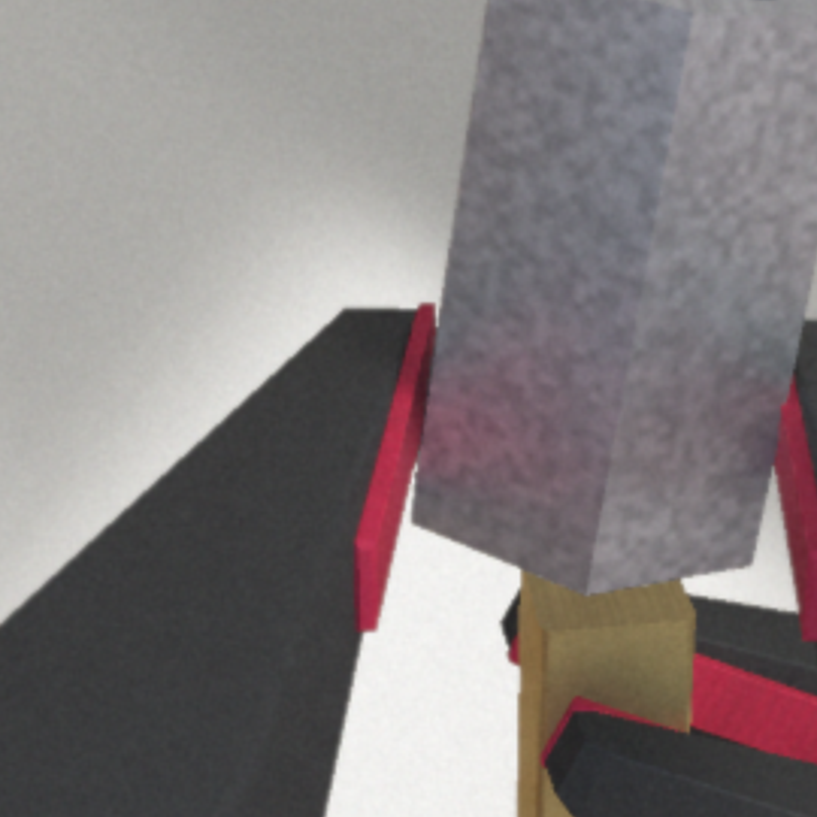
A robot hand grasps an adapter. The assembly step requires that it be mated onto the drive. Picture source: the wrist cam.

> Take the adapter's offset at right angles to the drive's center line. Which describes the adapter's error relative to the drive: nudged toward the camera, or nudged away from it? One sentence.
It's nudged toward the camera.
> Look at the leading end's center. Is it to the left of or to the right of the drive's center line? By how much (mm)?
2 mm left
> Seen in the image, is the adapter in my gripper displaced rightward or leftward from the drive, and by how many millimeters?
Leftward, 2 mm
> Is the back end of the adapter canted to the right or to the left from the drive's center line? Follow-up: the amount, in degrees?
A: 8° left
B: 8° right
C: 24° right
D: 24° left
B
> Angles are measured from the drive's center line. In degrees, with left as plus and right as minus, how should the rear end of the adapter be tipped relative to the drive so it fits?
+8°
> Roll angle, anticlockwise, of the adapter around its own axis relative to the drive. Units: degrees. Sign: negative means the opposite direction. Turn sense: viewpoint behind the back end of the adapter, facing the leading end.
-8
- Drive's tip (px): [606, 585]
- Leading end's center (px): [579, 502]
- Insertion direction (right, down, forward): [-0.04, 0.95, 0.30]
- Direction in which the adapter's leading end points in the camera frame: [-0.17, 0.95, 0.27]
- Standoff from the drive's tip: 12 mm
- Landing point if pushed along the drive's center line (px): [575, 644]
